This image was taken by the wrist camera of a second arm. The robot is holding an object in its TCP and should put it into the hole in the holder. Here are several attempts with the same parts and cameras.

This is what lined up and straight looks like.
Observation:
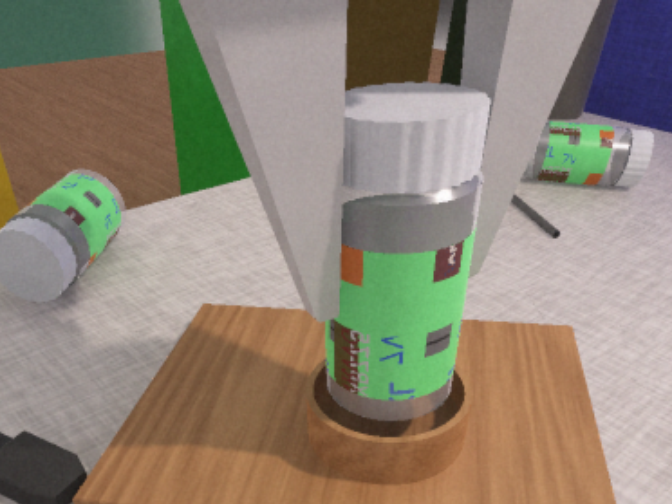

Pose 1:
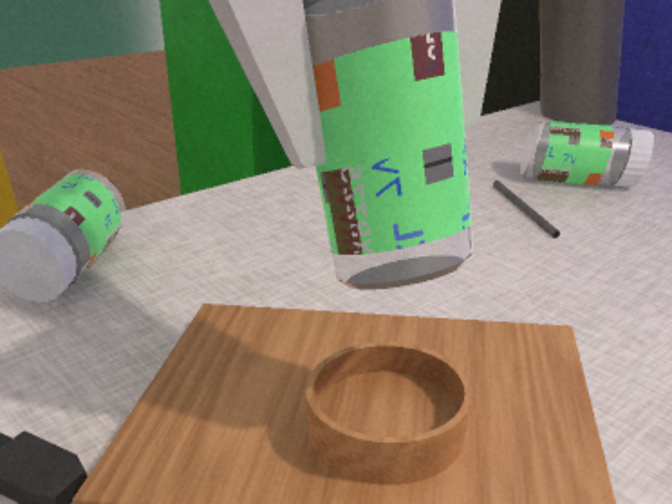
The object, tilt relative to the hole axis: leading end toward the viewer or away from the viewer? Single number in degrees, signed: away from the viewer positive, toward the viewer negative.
-13.6
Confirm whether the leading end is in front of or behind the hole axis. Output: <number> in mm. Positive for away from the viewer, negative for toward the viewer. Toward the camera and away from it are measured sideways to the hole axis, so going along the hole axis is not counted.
+7.4
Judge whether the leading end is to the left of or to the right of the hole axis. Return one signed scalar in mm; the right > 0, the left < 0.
+2.2
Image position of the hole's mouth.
[387, 387]
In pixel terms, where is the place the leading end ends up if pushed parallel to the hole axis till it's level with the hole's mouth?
[396, 371]
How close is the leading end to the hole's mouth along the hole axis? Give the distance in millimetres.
30.3 mm

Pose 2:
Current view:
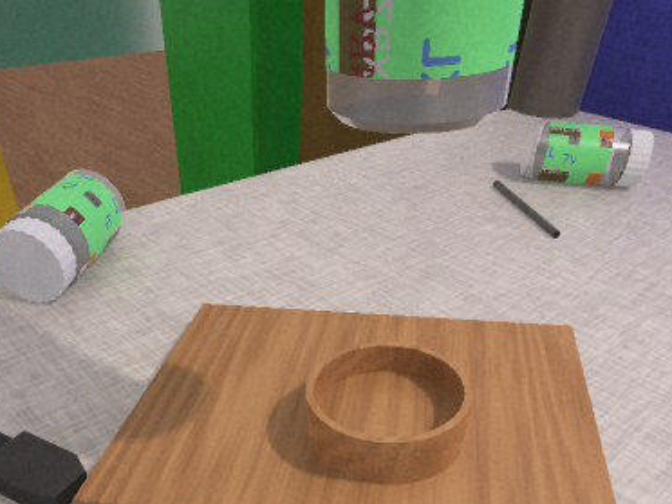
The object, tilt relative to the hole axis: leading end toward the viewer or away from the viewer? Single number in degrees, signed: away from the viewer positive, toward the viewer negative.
+0.1
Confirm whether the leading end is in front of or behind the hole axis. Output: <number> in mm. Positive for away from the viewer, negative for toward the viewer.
-1.8
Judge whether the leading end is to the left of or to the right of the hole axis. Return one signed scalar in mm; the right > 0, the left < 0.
+1.8
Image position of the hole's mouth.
[387, 387]
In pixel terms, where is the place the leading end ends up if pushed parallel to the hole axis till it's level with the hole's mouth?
[394, 391]
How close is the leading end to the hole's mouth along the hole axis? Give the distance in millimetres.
67.6 mm

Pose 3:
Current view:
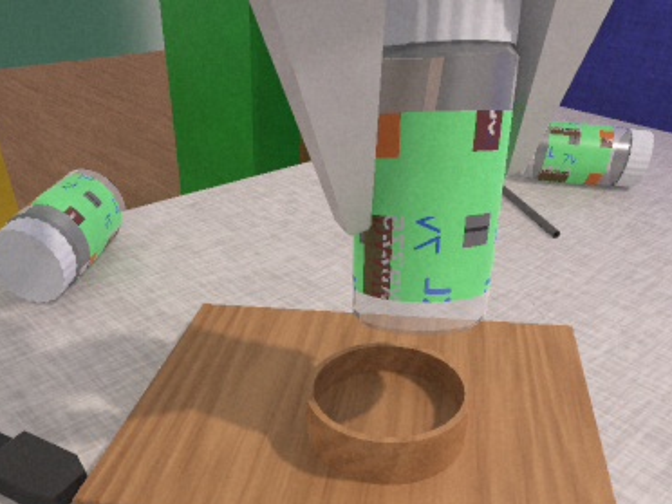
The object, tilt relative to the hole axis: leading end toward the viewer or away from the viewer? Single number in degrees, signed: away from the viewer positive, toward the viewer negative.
-13.8
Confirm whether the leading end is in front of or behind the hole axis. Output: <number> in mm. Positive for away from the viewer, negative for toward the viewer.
+4.9
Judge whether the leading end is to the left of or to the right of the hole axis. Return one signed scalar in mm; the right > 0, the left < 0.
+6.2
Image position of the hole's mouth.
[387, 387]
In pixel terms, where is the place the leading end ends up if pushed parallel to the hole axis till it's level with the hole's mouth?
[411, 378]
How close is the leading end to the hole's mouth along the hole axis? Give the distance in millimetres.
19.0 mm

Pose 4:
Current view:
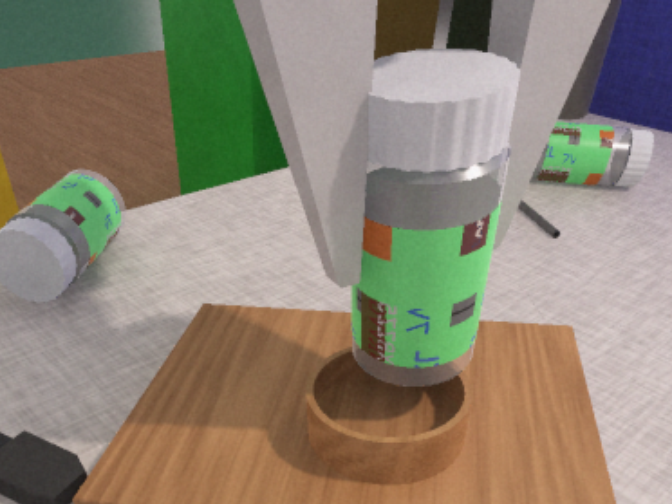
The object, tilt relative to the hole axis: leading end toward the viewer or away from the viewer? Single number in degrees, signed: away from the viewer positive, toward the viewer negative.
+6.1
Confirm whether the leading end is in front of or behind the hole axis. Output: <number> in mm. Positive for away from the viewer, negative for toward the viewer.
+12.1
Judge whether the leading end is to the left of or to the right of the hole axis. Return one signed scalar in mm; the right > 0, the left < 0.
+5.7
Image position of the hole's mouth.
[387, 387]
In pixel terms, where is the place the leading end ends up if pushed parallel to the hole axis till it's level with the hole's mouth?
[410, 363]
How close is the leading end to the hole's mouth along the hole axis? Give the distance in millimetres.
4.1 mm

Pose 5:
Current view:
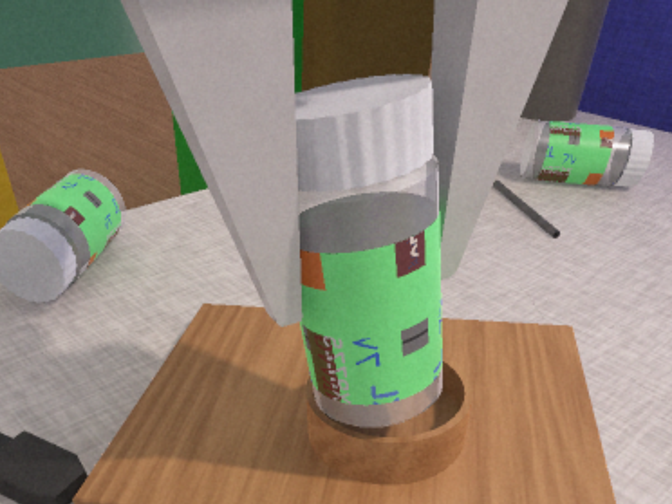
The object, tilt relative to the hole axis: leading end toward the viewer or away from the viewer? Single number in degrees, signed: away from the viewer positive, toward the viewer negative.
-1.2
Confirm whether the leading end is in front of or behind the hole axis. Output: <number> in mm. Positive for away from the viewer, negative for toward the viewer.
-5.8
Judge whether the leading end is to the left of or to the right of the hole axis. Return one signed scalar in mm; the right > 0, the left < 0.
-2.6
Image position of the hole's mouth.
[387, 387]
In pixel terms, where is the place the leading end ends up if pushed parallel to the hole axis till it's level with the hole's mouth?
[377, 399]
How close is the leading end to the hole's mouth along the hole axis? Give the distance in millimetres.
2.6 mm

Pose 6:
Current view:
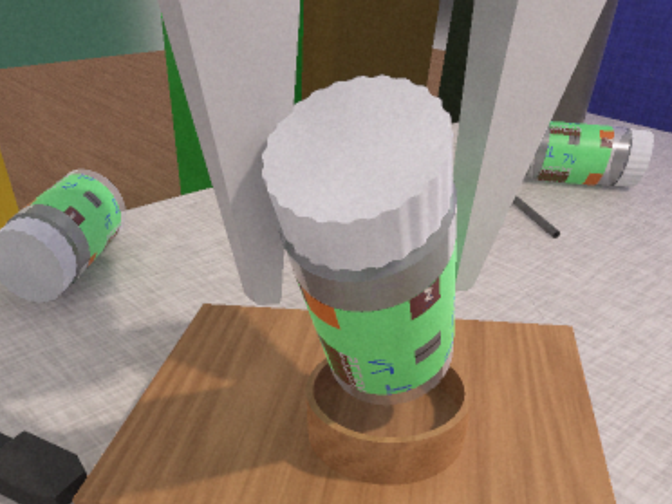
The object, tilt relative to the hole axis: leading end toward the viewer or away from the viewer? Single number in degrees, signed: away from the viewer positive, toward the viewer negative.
+27.1
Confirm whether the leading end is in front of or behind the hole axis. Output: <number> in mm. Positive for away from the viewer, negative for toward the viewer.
+6.4
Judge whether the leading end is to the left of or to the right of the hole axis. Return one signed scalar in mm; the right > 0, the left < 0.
+0.1
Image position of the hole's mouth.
[387, 387]
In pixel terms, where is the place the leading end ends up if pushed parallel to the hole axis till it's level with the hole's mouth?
[389, 373]
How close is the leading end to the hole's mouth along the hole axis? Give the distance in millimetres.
7.0 mm

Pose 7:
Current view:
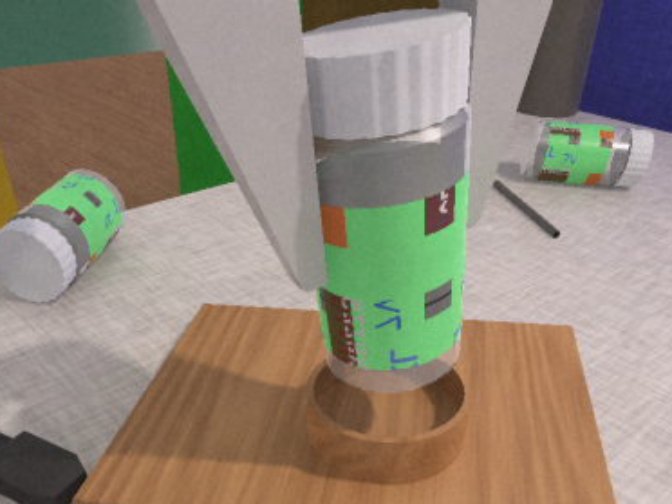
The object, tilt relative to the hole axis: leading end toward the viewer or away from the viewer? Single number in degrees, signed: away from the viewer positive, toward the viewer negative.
+3.2
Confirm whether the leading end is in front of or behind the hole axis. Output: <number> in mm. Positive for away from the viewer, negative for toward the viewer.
-3.1
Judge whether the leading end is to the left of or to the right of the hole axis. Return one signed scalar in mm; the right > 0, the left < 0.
+0.5
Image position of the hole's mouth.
[387, 387]
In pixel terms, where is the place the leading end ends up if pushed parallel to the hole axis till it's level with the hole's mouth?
[389, 394]
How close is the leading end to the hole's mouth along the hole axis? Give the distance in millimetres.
12.5 mm
